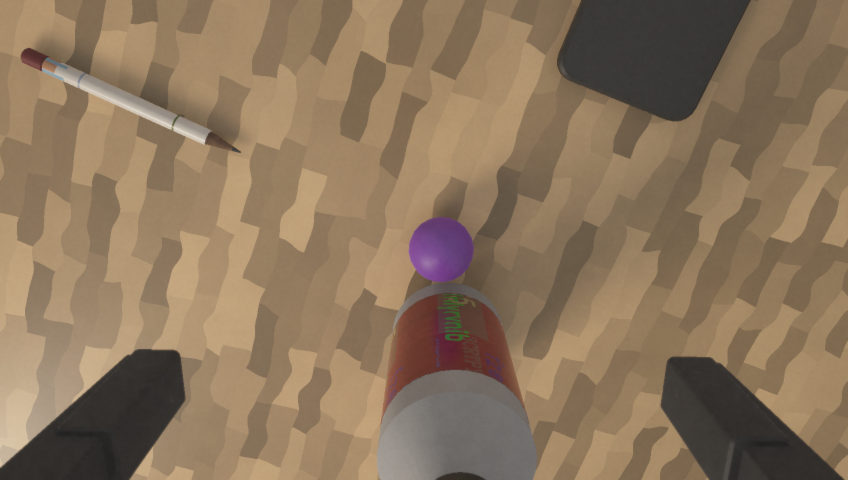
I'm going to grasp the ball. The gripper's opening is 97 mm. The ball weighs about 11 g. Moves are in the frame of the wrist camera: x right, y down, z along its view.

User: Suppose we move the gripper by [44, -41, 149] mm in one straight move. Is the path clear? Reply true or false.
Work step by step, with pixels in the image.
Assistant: Path of the gripper's tip: [423, 379] to [522, 211]
Height above the table: 195 mm to 39 mm
Nothing is in the way.
Answer: true
